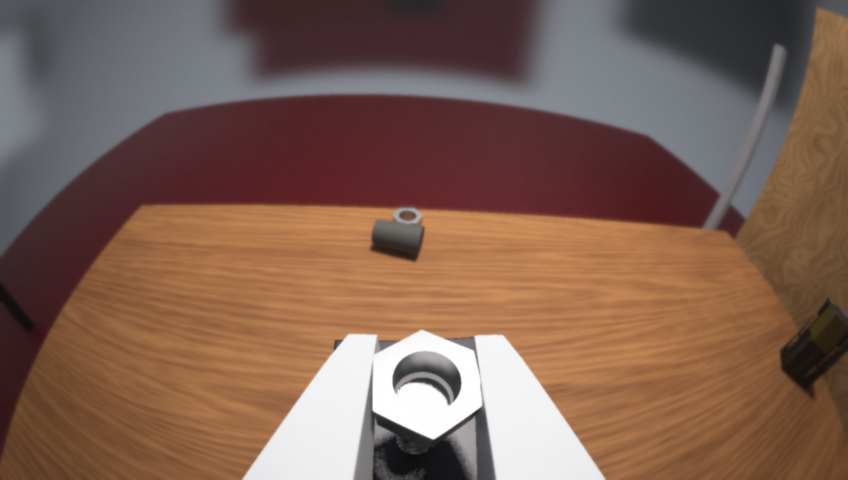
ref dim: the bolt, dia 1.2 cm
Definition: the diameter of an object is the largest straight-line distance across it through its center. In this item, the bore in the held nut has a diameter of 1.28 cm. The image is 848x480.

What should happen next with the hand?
It's lined up and straight, so push it straight on.
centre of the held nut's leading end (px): (423, 398)
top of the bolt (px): (423, 400)
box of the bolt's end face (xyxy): [396, 376, 450, 425]
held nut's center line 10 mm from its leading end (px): (427, 380)
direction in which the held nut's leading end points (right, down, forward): [-0.08, 0.77, 0.63]
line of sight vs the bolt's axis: 20°
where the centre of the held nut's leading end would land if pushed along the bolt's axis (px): (422, 400)
